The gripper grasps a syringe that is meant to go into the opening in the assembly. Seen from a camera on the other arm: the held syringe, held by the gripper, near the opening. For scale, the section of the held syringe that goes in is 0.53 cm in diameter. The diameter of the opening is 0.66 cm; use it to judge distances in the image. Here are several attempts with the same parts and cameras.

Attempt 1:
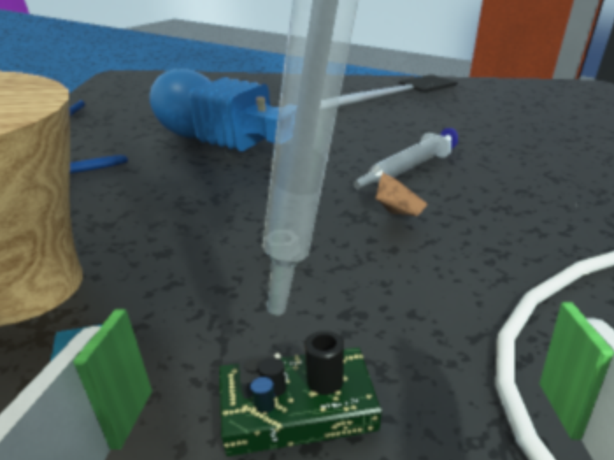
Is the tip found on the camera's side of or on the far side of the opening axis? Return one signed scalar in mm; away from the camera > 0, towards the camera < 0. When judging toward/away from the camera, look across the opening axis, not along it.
-0.6
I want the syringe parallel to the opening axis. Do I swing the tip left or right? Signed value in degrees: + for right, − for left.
+12
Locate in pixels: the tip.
(276, 309)
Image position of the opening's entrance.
(324, 342)
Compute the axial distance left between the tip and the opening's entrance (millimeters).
12.2 mm

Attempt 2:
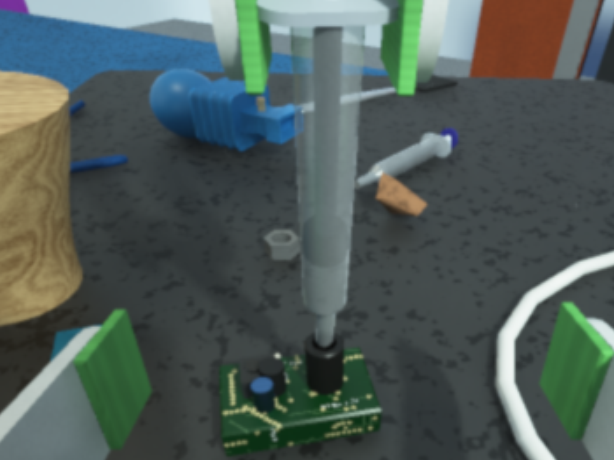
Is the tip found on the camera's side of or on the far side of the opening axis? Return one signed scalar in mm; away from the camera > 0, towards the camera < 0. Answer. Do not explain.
+0.4
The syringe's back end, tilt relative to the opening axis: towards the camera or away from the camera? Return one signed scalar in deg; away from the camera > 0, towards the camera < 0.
-14
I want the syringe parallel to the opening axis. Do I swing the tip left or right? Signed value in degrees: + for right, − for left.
+1
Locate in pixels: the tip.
(324, 339)
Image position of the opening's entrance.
(324, 342)
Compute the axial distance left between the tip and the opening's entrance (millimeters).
0.6 mm

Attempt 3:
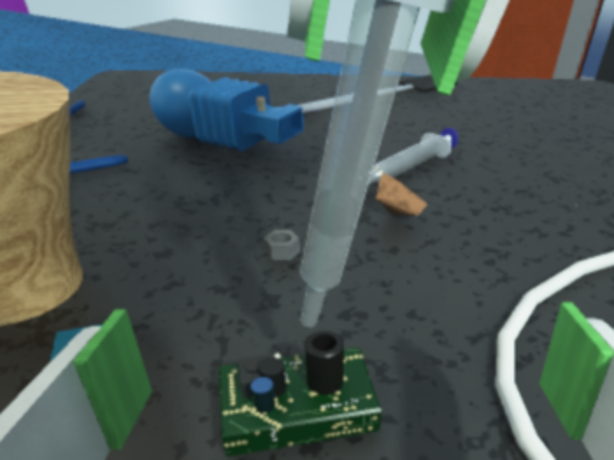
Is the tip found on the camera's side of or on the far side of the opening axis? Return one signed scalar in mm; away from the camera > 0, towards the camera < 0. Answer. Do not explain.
+7.4
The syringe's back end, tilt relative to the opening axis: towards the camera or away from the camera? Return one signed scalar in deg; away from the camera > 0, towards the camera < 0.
-8
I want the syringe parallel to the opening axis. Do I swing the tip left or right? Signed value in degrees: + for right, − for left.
+12
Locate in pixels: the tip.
(308, 321)
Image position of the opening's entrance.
(324, 342)
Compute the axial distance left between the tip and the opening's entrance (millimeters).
1.3 mm

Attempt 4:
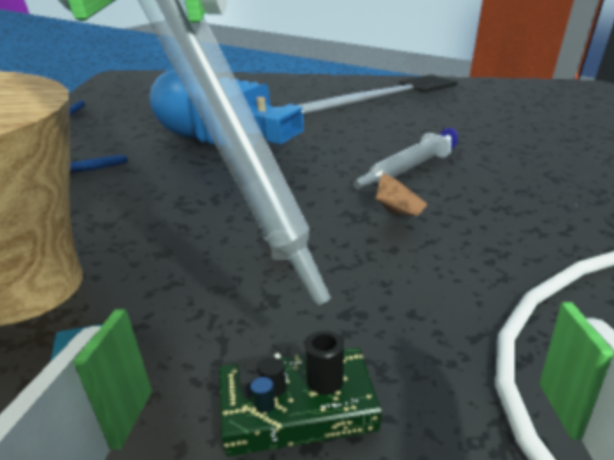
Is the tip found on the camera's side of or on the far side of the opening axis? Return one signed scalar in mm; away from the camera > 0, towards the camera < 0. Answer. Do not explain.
+2.1
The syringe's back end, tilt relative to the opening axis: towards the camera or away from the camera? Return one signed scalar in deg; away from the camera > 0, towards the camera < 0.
+21
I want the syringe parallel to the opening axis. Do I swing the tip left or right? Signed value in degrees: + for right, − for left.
-25
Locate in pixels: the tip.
(322, 300)
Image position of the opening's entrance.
(324, 342)
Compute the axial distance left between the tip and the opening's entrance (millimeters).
11.9 mm

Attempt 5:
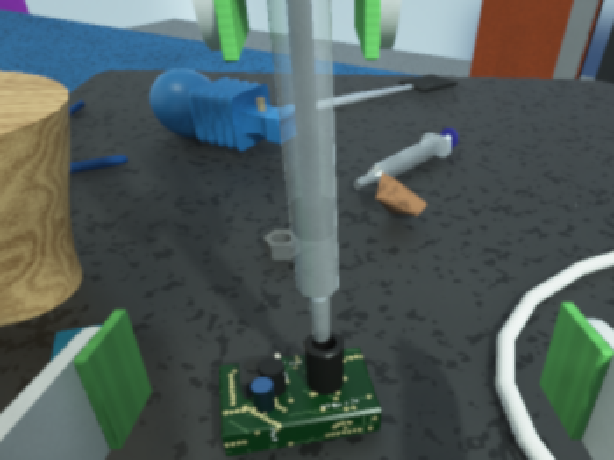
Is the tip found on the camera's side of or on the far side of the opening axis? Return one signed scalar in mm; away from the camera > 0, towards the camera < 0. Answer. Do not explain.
+2.2
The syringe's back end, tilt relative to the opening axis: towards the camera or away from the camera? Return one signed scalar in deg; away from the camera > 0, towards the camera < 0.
-2
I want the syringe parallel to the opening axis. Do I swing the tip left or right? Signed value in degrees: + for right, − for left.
-1
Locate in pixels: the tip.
(320, 336)
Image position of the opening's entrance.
(324, 342)
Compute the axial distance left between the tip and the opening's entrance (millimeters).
0.2 mm

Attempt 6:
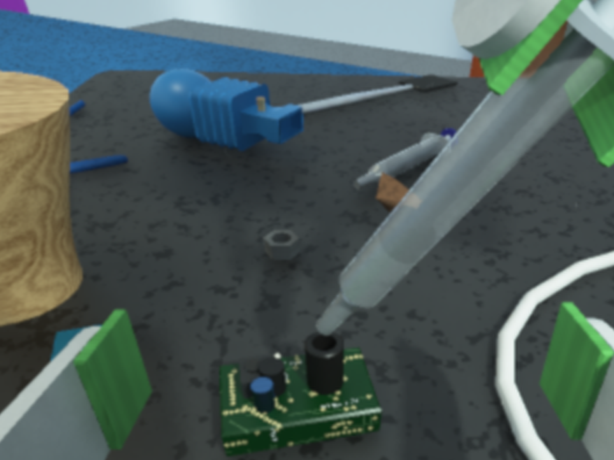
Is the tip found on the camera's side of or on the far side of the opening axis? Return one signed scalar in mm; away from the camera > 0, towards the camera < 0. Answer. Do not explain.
-4.4
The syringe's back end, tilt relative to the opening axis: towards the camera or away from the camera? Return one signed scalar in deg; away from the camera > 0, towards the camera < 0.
-16
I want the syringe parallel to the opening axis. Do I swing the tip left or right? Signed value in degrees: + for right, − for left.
+28
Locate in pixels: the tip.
(324, 327)
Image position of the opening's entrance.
(324, 342)
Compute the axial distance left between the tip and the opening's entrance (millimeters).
8.8 mm

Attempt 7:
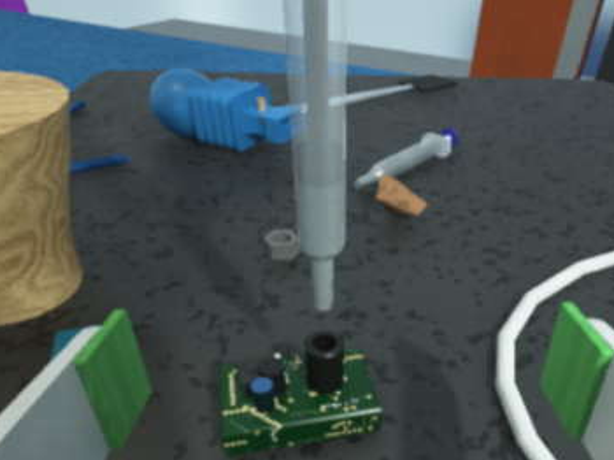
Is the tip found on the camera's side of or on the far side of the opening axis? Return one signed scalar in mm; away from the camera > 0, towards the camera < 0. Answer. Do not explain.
0.0
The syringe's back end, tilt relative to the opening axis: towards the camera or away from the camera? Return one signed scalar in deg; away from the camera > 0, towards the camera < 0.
0
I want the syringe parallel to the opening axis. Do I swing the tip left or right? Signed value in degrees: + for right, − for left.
0
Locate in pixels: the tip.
(323, 305)
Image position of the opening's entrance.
(324, 342)
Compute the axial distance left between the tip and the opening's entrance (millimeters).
12.1 mm

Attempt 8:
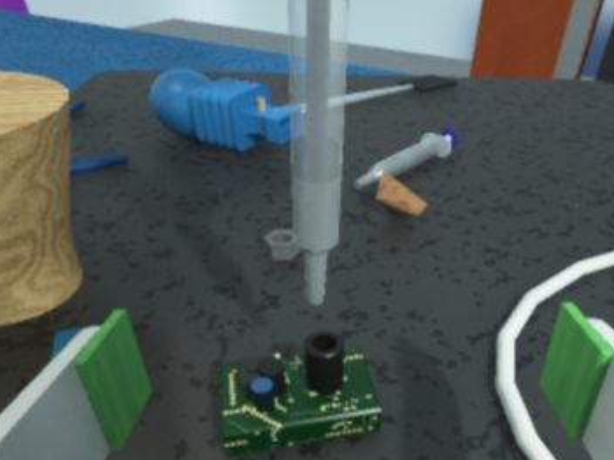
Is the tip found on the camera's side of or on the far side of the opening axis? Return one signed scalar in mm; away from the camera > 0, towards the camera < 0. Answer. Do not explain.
+3.3
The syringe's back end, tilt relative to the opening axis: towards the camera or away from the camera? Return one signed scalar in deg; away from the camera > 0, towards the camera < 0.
0
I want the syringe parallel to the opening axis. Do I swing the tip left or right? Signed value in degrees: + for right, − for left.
+2
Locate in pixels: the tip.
(315, 299)
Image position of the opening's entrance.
(324, 342)
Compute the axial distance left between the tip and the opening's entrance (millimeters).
11.6 mm
